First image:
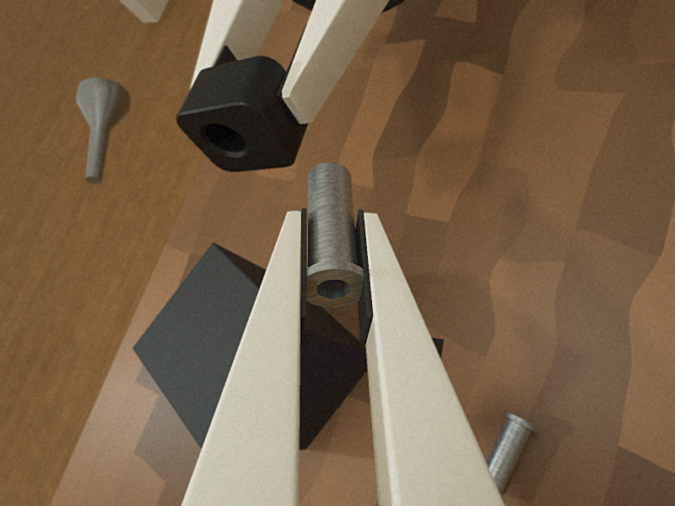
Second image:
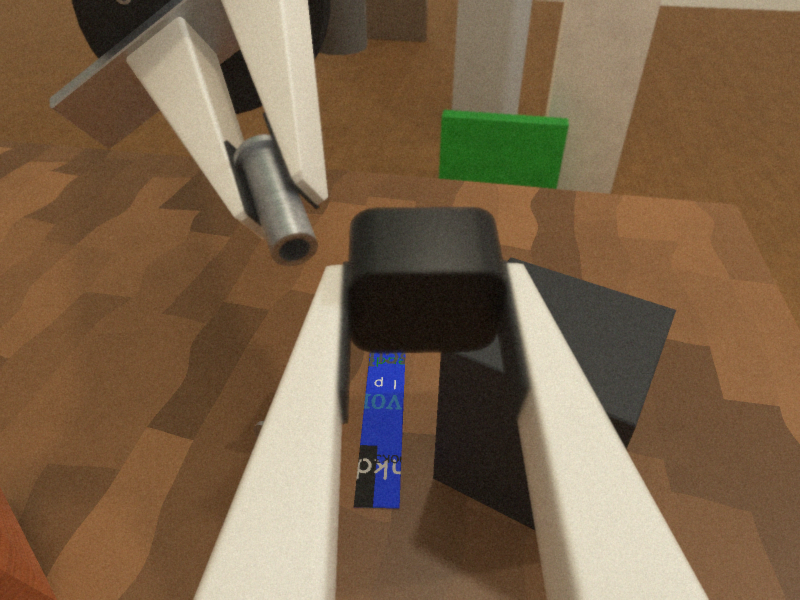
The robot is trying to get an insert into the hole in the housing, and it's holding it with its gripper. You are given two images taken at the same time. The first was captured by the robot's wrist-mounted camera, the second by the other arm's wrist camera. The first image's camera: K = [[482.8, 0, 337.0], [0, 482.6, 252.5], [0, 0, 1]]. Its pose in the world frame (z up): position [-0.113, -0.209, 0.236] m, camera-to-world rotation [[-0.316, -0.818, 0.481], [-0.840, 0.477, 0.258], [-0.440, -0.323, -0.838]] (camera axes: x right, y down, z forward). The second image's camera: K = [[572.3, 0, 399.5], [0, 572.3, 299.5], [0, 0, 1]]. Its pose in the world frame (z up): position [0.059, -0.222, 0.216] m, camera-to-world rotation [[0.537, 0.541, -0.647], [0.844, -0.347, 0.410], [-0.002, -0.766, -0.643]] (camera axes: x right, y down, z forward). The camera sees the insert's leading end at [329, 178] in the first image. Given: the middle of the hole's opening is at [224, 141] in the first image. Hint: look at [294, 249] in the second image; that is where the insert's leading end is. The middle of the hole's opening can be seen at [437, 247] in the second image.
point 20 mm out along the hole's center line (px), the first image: [196, 202]
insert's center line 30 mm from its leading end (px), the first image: [333, 281]
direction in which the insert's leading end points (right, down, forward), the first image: [-0.04, -0.79, 0.61]
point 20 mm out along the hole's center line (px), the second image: [431, 183]
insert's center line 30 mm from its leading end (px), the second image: [264, 163]
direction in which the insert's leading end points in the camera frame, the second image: [0.35, 0.76, -0.54]
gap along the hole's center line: 8.3 mm
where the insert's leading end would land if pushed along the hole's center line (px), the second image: [291, 278]
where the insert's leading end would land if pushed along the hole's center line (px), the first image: [337, 152]
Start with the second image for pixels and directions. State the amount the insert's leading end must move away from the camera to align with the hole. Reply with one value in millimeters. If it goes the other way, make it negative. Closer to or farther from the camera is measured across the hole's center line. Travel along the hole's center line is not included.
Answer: -10.3
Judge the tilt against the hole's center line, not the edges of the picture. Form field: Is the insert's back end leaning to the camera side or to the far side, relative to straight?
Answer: The back end leans 2° to the camera side.
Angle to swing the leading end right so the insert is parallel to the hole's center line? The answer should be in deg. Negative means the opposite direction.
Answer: -19
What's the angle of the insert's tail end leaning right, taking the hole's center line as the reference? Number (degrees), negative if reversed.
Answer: -19
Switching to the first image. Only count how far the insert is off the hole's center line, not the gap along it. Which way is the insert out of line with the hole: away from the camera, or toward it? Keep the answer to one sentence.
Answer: It is out of line toward the camera.
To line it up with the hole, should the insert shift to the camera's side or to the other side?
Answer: the other side
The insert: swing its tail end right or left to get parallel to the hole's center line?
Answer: left
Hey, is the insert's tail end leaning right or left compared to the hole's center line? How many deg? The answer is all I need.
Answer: right, 12 degrees
